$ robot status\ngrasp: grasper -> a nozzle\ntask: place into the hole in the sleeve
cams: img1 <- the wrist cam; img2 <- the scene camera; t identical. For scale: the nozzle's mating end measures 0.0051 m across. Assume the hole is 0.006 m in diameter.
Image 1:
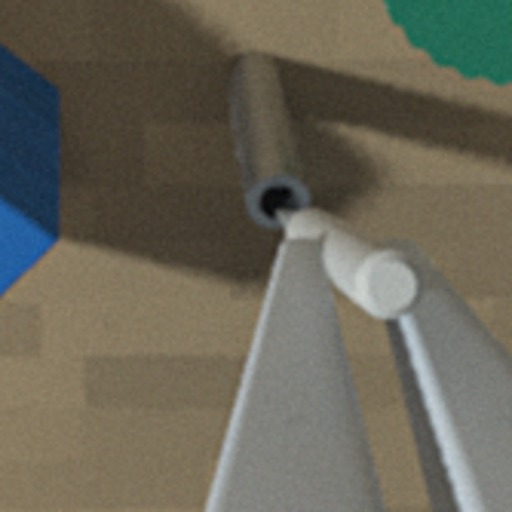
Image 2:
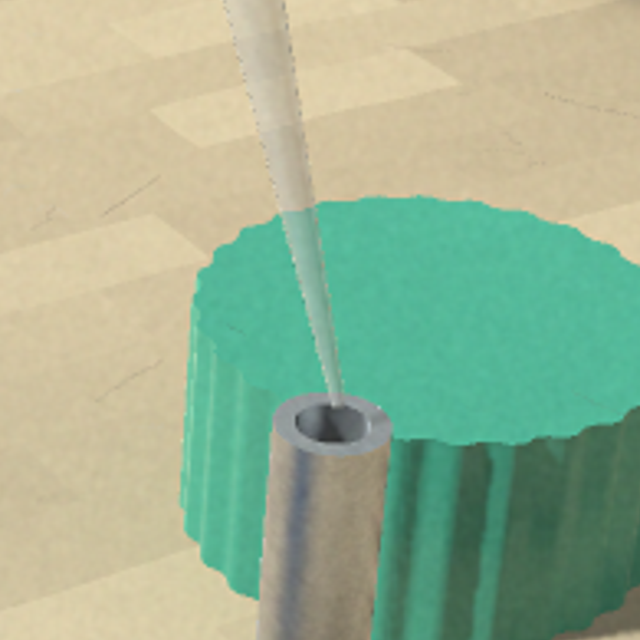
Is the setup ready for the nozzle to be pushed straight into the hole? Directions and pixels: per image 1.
Not yet. Swing the nozzle's tail end 5.4° to the left and 27.4° further from the camera, pivoting on its tip. Move the nozzle 0.6 mm nearer to the camera. Then guide it straight in.
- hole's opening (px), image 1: (278, 202)
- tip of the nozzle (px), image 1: (279, 212)
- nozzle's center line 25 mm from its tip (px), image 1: (300, 226)
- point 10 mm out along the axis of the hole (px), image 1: (286, 239)
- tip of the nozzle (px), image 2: (339, 406)
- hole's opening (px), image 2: (332, 423)
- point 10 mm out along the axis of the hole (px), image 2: (342, 311)
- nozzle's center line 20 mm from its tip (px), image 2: (286, 152)
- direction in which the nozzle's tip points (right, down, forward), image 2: [0.21, 0.97, 0.14]
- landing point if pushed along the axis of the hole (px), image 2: (337, 427)
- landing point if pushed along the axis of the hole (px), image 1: (278, 206)
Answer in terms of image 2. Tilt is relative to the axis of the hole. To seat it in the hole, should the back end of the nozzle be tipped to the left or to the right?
right
